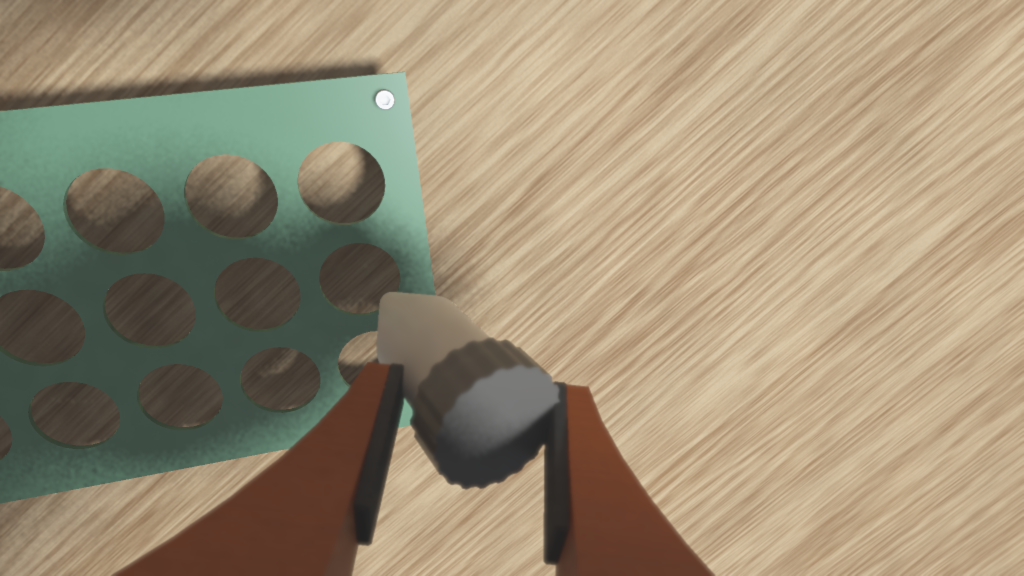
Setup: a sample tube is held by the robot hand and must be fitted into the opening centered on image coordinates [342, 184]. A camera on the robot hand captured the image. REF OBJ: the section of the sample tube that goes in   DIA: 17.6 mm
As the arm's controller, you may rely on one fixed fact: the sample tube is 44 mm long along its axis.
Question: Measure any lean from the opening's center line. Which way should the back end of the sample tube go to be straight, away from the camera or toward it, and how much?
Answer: Toward the camera, 3 degrees.
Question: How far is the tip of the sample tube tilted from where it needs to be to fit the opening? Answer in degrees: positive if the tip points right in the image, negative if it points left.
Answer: -19°
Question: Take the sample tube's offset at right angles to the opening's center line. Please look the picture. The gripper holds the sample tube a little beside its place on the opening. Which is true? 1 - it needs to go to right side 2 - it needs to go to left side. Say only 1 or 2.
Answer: 2
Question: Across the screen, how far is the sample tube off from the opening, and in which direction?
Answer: 10.0 mm to the right
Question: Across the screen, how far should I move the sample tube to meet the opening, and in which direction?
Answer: 10.0 mm to the left
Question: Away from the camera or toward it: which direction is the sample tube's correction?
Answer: Toward the camera.
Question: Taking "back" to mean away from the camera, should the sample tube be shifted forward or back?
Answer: forward
